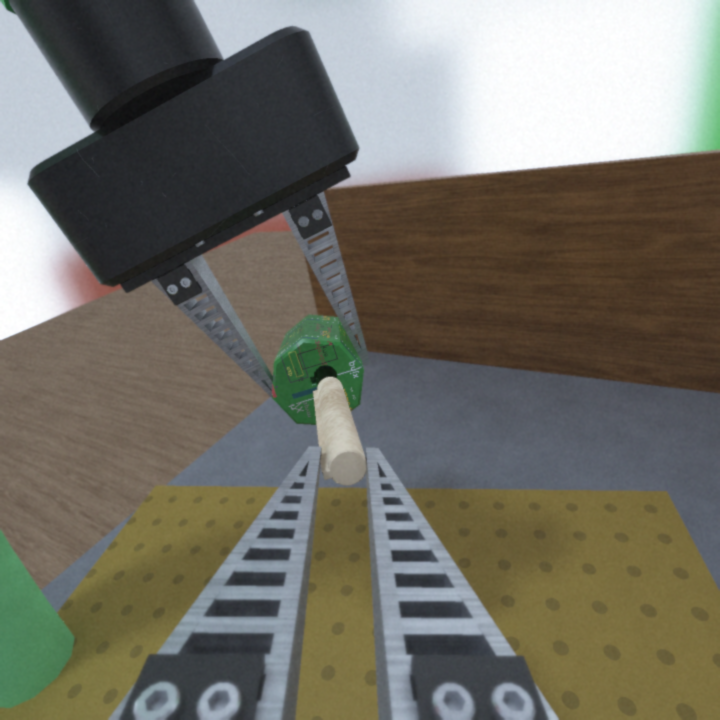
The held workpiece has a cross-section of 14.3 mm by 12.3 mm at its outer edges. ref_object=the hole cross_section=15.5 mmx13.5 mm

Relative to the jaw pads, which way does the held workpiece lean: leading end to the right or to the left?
Left
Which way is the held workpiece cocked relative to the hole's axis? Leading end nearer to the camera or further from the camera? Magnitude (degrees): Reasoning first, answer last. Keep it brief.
If it were straight, the held workpiece would be seen about 19° from end-on
It's seen about 18° from end-on
Its tail end leans 19 - 18 = 1° nearer to the camera, so its leading end points further from the camera
=> Further, 1 degree
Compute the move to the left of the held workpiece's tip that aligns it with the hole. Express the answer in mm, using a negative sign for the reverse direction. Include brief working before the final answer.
Leading end at (330, 388), hole at (325, 376)
Gap along the axis ≈ 37.5 mm
Pushed straight in, it lands at (329, 367)
Its miss has a component of 4.1 px to the right
Scale that way ≈ 1.76 px/mm
Offset = 4.1 / 1.76 = 2.3 mm
=> 2.3
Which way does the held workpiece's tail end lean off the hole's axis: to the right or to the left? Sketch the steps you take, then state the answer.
Leading end at (330, 388)
50 mm back along its center line: (338, 427)
If it were straight, that would be at (330, 431)
The difference has a component of 8.4 px to the right
At about 2.61 px/mm, that's 8.4 / 2.61 = 3.2 mm
Its tail end leans asin(3.2 / 50) = 4° that way, so its leading end points to the left
=> Right
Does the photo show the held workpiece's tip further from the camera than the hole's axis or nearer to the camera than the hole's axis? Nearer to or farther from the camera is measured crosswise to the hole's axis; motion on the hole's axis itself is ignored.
Nearer
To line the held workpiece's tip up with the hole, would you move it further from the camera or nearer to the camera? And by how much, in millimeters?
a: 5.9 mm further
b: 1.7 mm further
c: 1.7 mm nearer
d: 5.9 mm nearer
a
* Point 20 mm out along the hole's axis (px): (325, 388)
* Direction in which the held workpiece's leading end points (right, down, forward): [-0.13, -0.23, 0.96]
